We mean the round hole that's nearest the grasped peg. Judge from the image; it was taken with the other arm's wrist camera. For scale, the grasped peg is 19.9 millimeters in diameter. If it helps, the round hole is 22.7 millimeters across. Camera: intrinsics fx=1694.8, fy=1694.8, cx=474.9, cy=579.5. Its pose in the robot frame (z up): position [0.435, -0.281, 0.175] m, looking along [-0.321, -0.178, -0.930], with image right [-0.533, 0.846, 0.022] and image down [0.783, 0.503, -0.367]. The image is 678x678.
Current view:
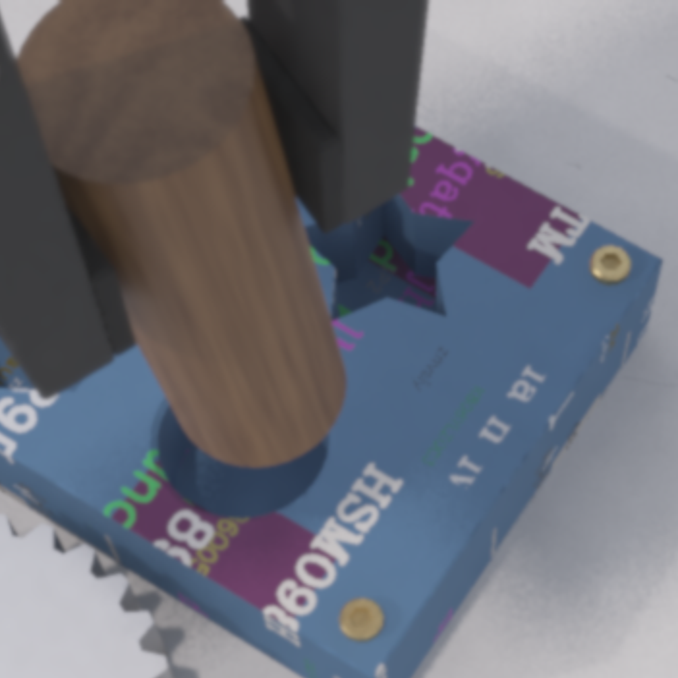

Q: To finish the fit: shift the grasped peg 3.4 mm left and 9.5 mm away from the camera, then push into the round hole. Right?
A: No. Tilt the grasped peg's rear end 5 deg right and 2 deg away from the camera, pivoting on its tip. Then make that move, and push it straight in.

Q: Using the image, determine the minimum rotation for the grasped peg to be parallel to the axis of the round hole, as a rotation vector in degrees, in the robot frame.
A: [-2, -5, 0]

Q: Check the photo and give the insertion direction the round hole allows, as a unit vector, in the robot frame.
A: [0.00, 0.00, -1.00]

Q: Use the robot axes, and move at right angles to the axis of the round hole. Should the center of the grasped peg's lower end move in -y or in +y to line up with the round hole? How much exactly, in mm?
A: -y, 9.2 mm

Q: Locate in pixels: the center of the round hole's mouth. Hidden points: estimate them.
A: [242, 437]

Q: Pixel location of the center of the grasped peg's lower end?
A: [259, 386]

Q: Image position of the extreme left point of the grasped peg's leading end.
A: [175, 407]

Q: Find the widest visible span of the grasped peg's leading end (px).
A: 175 px

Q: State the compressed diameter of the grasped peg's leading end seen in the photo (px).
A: 156 px

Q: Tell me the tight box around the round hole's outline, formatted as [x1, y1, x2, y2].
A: [156, 361, 328, 515]

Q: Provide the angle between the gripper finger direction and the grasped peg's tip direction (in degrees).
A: 7 deg

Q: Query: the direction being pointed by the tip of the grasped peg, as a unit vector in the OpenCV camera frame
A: [0.05, 0.31, 0.95]

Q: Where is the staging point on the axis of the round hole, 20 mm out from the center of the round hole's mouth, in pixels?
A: [225, 363]

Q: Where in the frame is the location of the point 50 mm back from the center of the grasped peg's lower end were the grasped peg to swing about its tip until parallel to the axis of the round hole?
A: [204, 112]

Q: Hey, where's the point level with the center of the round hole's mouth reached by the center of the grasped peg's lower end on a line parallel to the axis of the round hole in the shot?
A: [282, 495]
